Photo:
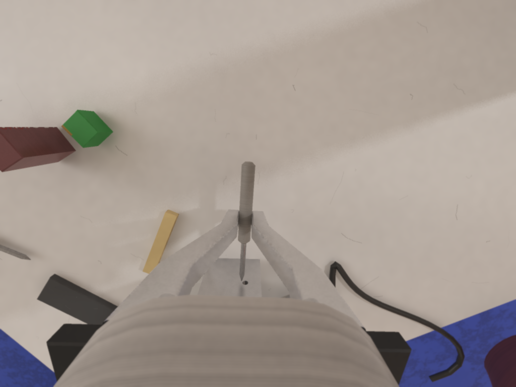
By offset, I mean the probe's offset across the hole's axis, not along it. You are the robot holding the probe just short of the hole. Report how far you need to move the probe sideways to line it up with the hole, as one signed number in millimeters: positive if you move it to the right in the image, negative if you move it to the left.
+3.0 mm

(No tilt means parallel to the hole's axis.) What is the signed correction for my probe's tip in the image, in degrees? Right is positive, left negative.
2°

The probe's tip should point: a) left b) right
b
